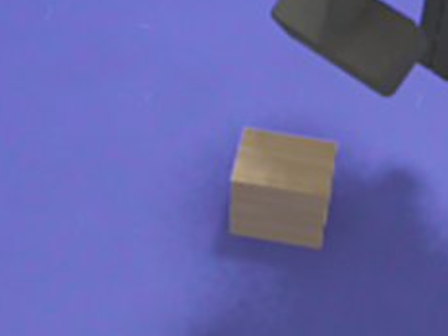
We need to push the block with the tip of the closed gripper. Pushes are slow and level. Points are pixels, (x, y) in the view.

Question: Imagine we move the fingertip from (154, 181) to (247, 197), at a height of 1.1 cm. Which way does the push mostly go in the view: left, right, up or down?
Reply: right

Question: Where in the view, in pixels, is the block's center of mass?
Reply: (282, 188)

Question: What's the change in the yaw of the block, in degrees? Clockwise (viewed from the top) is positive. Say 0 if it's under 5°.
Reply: 0
